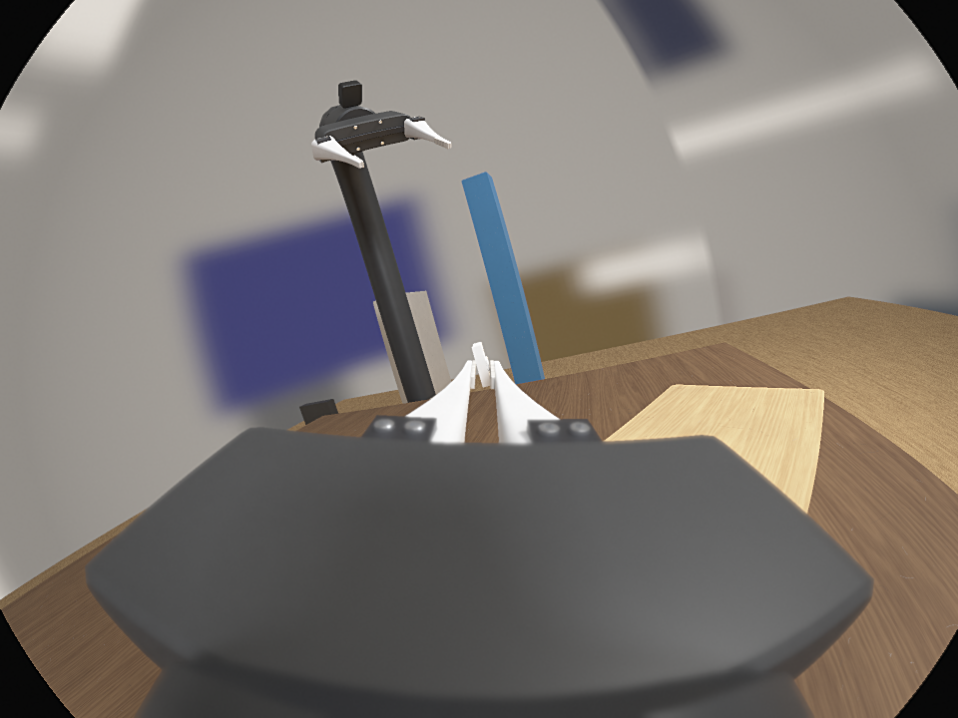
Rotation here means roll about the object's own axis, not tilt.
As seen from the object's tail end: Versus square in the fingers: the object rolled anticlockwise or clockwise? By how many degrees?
16° anticlockwise
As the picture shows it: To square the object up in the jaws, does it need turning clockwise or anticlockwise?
Clockwise
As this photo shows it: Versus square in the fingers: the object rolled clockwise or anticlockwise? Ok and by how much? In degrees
16° anticlockwise
